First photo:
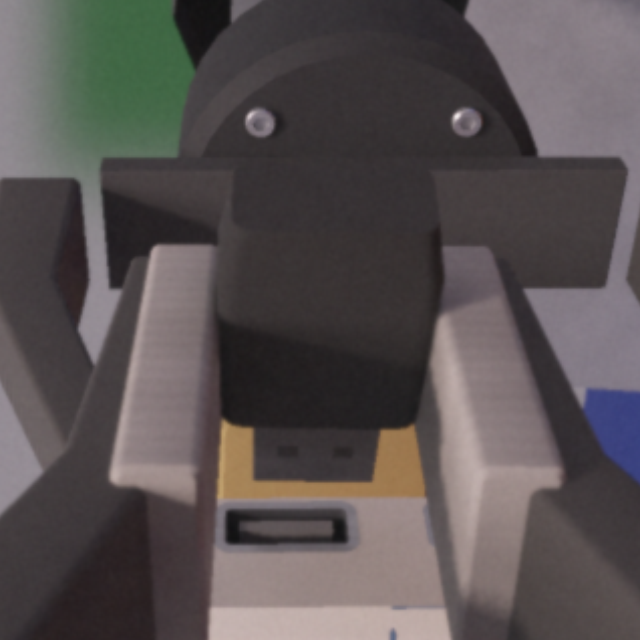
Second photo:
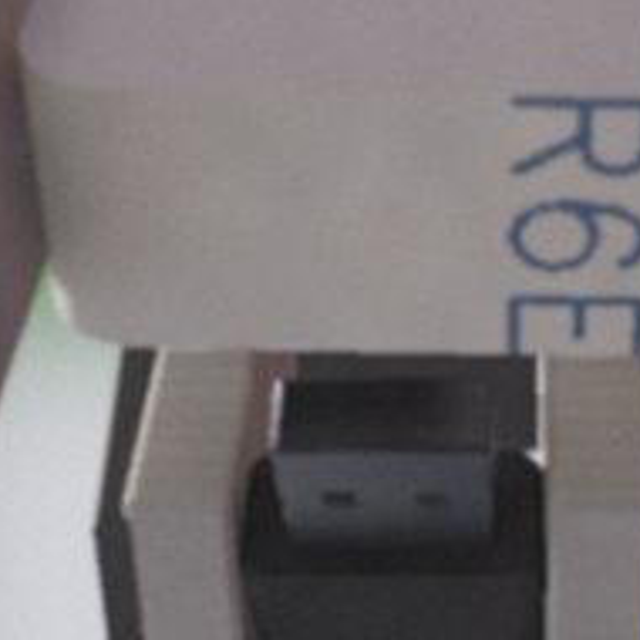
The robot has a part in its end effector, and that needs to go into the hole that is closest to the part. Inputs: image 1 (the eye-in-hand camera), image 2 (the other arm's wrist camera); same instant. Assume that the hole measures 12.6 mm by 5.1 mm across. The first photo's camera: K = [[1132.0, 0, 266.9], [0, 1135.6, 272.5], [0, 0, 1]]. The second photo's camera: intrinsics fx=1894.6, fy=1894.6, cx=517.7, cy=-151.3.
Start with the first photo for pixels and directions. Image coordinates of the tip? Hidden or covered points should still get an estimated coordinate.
(312, 463)

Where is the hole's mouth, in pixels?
(286, 526)

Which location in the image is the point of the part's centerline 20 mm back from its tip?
(322, 340)

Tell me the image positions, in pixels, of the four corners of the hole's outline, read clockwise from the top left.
(225, 509), (346, 508), (349, 544), (224, 545)

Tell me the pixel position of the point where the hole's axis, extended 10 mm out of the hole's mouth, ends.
(287, 451)

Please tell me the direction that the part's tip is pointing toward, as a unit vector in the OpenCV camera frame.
[-0.02, 0.66, 0.75]

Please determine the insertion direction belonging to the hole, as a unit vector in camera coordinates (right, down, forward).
[0.00, 0.85, 0.53]

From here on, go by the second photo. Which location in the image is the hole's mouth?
(334, 295)

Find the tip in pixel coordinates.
(382, 412)

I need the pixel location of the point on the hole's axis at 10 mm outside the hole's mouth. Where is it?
(340, 429)

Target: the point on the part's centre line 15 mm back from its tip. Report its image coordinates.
(396, 534)

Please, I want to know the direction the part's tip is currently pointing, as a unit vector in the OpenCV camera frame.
[0.00, -0.70, -0.71]

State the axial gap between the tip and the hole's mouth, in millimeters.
6.7 mm

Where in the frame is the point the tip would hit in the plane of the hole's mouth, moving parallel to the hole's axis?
(379, 321)

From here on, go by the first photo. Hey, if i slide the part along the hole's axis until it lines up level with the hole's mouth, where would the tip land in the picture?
(310, 512)

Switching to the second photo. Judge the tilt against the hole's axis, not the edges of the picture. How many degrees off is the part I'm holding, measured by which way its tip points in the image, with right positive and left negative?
-2°

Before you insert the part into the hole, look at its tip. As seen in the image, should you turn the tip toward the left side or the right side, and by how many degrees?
The right side, 2 degrees

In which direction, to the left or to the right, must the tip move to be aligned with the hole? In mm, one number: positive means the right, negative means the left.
-2.3

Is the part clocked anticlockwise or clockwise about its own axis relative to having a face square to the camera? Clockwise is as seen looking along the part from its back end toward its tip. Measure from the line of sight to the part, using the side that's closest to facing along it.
anticlockwise

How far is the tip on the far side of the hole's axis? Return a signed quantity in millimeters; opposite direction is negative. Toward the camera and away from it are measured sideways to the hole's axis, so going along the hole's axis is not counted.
-2.2

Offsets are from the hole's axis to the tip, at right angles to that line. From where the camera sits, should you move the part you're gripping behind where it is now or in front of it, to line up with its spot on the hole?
Behind

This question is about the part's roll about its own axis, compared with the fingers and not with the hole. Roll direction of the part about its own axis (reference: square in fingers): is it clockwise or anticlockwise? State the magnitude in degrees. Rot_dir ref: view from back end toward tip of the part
0°

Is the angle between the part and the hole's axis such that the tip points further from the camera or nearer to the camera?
nearer

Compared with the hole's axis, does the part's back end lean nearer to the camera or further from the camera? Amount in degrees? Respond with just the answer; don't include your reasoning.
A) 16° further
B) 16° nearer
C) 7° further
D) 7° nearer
A

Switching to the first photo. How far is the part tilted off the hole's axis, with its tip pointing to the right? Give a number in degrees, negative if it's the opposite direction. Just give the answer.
-1
